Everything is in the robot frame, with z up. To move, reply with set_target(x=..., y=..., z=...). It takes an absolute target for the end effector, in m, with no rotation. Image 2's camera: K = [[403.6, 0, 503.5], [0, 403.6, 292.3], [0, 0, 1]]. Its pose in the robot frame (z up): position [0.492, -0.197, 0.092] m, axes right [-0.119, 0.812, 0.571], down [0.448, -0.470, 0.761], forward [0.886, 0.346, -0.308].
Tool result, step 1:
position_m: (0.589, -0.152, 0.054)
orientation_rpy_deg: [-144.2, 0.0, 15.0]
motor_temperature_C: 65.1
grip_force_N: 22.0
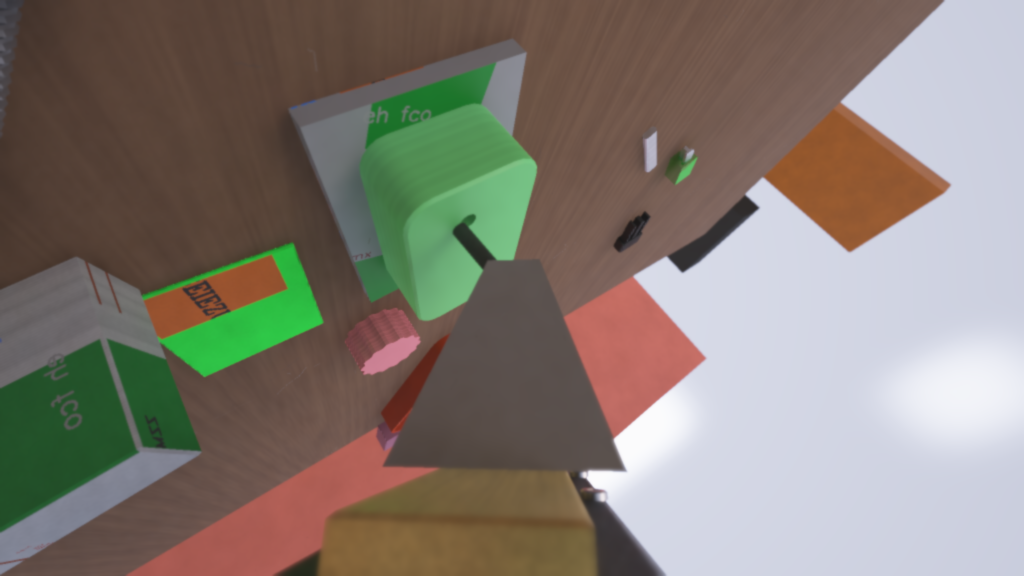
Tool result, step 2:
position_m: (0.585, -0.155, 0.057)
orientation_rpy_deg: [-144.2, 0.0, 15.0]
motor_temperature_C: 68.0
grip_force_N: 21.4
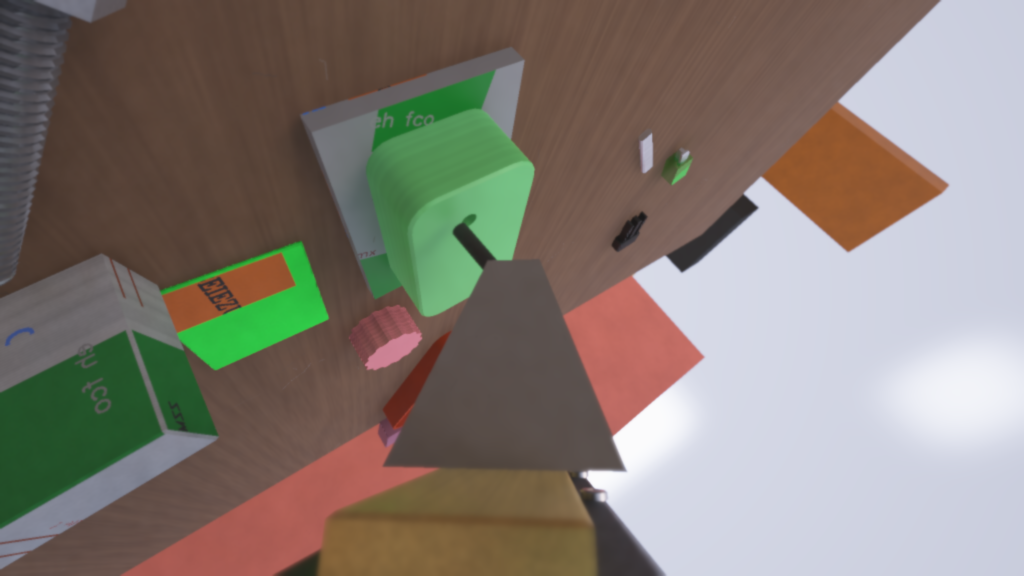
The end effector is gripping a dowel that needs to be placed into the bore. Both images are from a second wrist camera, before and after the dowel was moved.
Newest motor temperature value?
68.0 C
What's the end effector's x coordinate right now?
0.585 m
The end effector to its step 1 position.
set_target(x=0.589, y=-0.152, z=0.054)
